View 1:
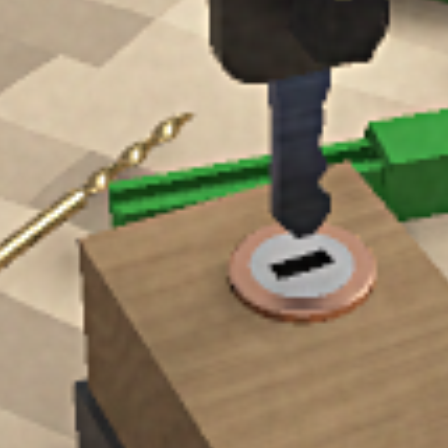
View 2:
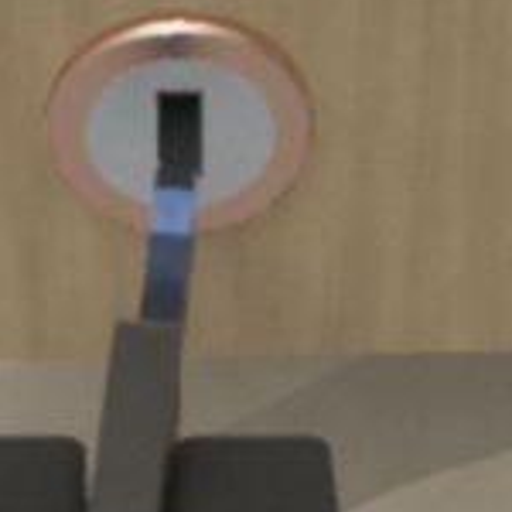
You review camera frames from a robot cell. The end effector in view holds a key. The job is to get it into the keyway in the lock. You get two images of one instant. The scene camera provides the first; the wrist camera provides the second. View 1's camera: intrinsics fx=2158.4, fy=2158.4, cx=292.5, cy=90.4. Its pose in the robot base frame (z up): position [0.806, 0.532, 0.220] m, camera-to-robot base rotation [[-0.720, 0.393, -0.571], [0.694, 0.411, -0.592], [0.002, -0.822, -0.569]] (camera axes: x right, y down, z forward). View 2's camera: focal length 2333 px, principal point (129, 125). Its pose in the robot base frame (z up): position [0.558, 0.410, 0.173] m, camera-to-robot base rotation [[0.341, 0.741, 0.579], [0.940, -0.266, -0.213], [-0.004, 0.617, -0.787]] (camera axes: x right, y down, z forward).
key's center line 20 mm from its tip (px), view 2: (155, 378)

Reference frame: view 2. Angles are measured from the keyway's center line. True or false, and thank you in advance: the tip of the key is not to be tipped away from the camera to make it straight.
True

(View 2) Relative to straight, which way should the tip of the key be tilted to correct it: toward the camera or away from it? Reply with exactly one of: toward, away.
toward
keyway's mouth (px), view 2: (180, 135)
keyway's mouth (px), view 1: (301, 264)
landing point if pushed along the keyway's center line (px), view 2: (177, 134)
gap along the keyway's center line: 5.2 mm
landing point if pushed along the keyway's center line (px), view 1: (301, 263)
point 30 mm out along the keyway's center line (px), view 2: (186, 441)
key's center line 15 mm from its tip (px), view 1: (301, 130)
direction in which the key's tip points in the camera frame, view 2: [0.09, -0.59, 0.80]

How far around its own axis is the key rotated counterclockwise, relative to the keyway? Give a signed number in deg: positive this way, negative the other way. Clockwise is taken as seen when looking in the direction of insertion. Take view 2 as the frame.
-2

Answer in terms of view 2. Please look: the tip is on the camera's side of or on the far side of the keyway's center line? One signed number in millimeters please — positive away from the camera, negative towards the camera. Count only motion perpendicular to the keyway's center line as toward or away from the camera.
-0.1
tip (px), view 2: (178, 181)

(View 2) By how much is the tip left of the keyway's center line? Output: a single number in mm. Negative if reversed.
0.2
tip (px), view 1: (301, 231)

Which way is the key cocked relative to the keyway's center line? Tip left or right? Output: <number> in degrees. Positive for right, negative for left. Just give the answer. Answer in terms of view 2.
5

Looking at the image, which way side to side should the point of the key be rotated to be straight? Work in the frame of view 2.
Left
